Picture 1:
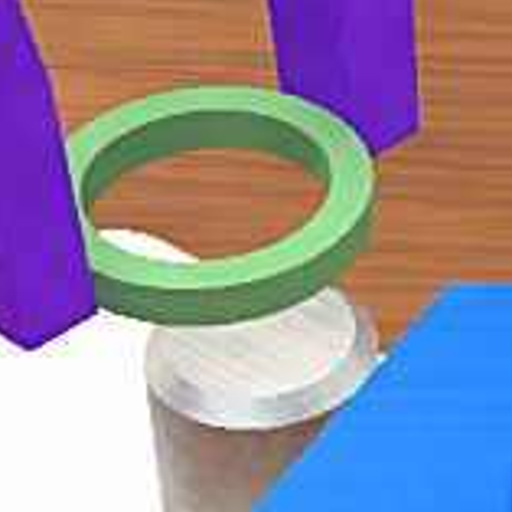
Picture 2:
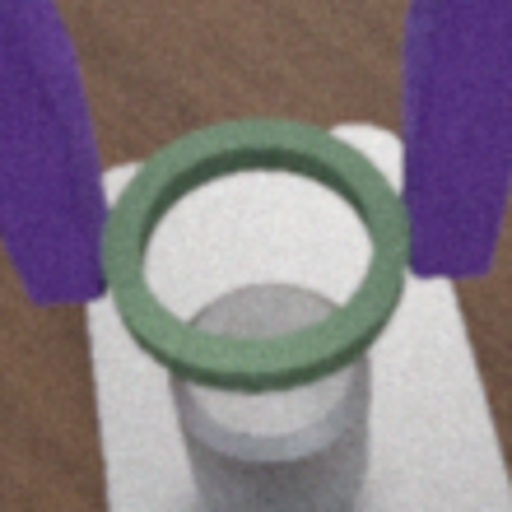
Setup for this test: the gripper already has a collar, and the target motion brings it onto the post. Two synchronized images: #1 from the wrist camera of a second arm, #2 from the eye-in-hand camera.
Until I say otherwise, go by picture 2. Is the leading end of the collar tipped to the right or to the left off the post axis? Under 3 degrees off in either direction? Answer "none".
none
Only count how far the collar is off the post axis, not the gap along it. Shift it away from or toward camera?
Toward
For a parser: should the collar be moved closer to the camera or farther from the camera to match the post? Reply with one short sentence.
It should be moved closer to the camera.
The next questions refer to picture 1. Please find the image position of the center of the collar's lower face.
(210, 222)
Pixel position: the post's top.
(259, 332)
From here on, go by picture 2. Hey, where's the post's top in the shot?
(268, 359)
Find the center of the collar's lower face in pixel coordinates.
(258, 262)
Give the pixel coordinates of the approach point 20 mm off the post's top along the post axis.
(256, 251)
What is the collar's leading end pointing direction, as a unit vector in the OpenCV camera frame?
[0.08, 0.62, 0.78]
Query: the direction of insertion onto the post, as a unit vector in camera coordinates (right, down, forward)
[0.08, 0.62, 0.78]
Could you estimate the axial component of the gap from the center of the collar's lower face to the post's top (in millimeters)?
10 mm
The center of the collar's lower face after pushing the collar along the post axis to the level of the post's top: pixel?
(263, 315)
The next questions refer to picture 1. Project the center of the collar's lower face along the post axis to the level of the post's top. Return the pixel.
(219, 307)
